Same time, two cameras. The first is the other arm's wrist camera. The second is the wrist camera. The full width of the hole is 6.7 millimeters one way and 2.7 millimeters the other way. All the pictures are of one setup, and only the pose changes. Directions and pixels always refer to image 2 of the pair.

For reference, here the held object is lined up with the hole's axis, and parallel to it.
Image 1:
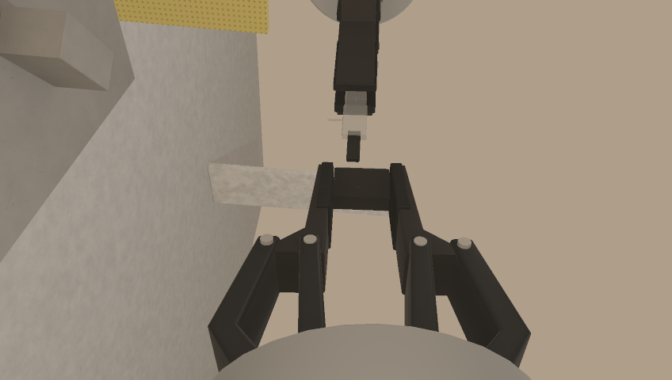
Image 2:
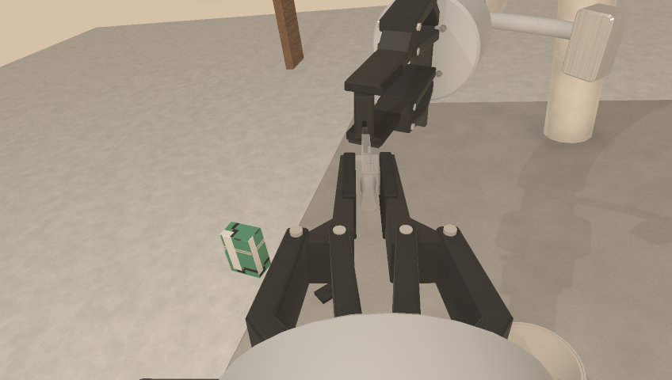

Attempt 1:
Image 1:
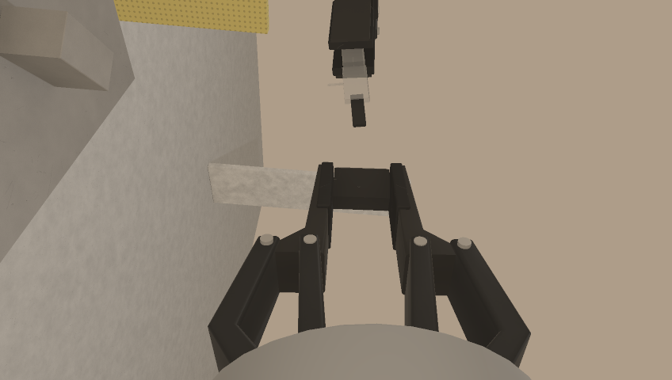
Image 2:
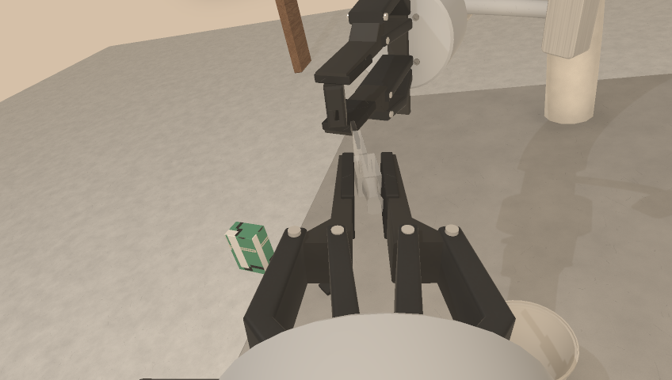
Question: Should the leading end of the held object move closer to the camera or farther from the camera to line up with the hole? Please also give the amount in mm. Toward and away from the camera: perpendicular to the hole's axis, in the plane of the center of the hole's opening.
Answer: Farther, 3.8 mm
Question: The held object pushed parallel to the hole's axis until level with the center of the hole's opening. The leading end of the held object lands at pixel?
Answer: [352, 109]
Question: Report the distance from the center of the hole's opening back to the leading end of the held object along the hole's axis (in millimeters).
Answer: 21.1 mm

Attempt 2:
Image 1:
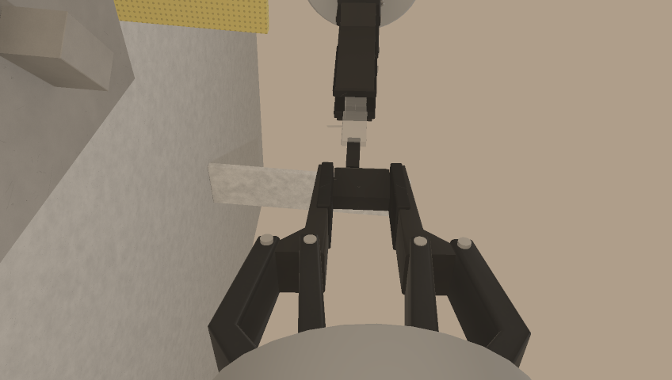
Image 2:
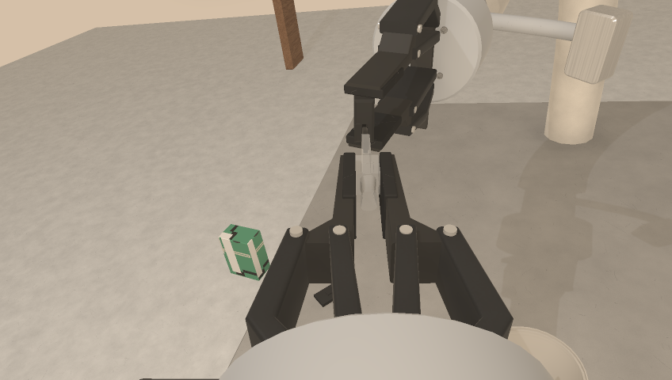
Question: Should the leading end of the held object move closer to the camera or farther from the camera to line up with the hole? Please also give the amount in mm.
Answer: 0.0 mm
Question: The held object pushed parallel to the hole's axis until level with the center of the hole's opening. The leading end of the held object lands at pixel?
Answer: [364, 129]
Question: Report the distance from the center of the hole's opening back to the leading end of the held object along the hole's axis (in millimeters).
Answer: 2.7 mm

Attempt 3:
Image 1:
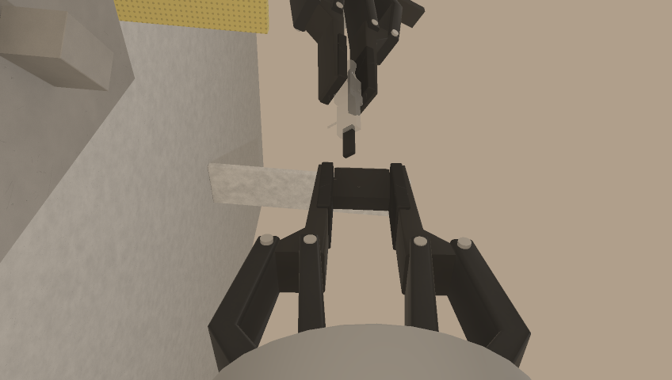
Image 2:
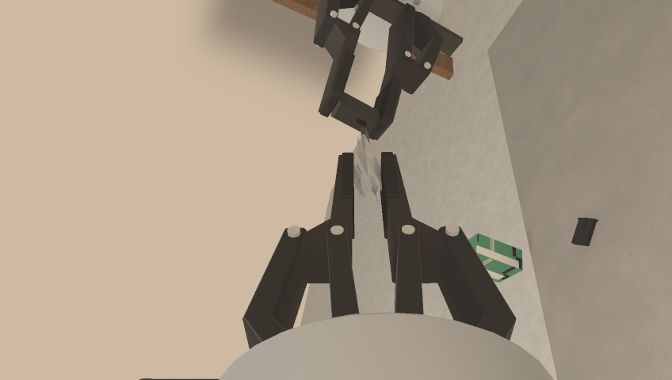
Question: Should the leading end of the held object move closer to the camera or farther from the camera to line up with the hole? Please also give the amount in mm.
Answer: Closer, 0.9 mm
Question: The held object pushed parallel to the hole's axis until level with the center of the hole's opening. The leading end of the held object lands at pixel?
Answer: [365, 124]
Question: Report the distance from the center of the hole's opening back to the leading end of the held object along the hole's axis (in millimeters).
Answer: 10.4 mm

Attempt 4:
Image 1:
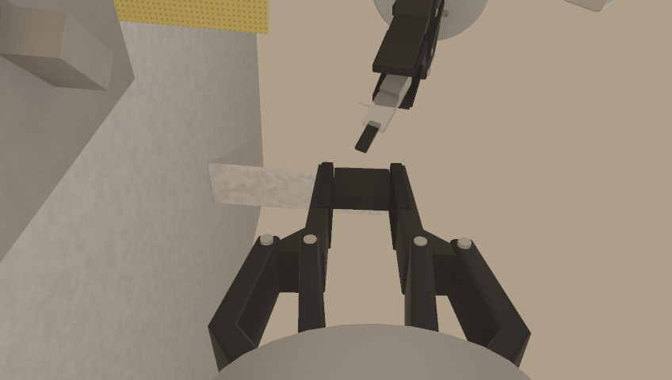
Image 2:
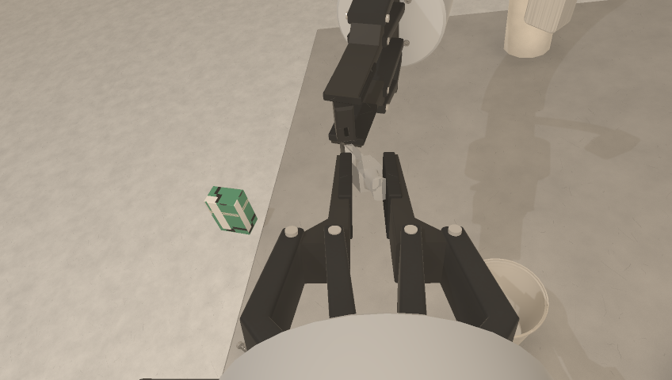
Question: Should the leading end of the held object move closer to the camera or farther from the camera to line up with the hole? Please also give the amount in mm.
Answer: Farther, 3.7 mm
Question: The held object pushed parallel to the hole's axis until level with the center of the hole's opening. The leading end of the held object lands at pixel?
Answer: [338, 128]
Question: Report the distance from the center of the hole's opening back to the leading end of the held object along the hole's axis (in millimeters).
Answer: 17.0 mm

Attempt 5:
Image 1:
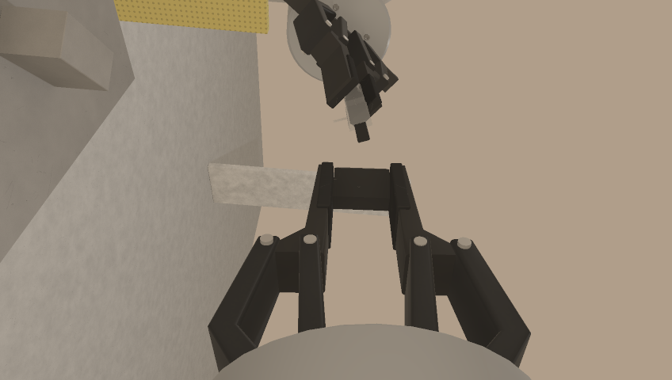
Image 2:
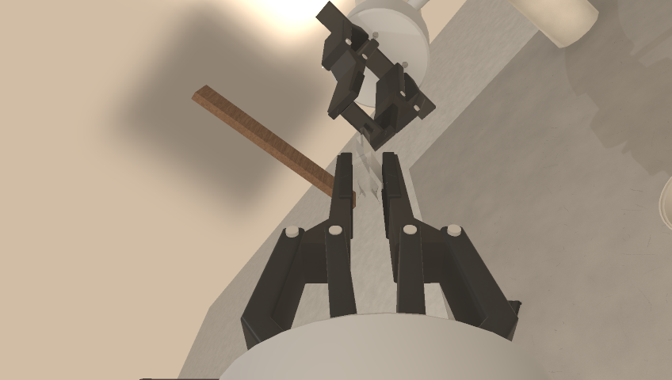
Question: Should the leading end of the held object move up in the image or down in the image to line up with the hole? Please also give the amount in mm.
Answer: Down, 0.7 mm
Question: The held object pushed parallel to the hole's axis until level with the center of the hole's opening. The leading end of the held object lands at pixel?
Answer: [358, 126]
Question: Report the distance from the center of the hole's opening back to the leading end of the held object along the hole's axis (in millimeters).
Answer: 23.4 mm
